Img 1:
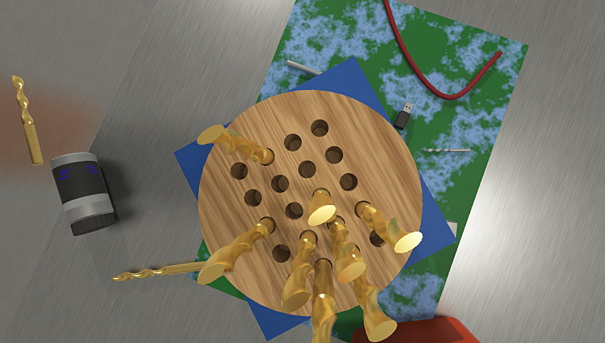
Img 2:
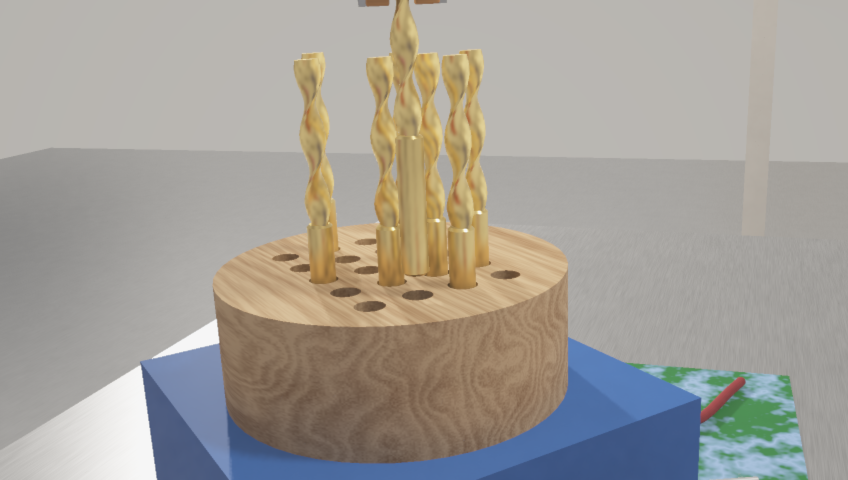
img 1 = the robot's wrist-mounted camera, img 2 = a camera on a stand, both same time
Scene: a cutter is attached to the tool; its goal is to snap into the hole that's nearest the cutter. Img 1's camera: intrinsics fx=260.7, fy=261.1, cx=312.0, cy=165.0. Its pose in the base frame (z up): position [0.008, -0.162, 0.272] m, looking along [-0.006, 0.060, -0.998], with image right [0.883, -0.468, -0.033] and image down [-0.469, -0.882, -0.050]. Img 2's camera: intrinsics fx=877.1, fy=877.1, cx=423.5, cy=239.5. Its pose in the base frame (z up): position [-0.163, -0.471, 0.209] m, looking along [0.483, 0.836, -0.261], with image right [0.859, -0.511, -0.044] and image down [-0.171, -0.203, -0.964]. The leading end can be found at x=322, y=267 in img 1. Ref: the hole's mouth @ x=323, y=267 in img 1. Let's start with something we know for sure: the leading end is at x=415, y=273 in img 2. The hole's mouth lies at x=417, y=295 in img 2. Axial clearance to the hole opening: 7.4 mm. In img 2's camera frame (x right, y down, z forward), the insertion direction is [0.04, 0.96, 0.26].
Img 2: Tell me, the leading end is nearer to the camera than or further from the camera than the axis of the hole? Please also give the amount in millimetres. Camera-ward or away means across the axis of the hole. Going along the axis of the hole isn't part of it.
Further, 2.3 mm
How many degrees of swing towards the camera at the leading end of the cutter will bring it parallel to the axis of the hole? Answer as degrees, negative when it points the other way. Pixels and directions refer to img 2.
-1
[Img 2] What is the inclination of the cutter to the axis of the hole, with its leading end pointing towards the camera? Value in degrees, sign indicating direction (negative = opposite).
1
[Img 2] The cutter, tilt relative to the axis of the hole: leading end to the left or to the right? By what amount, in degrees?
0 deg
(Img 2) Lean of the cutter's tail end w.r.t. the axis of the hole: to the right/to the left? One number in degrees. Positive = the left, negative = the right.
0
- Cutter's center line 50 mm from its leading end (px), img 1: x=323, y=307
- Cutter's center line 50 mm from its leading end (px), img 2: x=409, y=134
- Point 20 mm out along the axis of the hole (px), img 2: x=415, y=241
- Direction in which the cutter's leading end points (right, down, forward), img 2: [0.05, 0.97, 0.24]
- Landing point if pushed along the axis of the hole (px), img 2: x=416, y=293
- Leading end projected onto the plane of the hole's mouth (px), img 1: x=322, y=263
